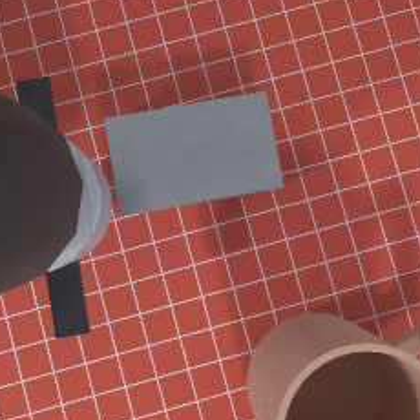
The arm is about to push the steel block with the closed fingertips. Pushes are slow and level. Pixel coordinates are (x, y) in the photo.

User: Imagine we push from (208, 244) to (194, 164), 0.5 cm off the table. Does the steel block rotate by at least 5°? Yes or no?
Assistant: No
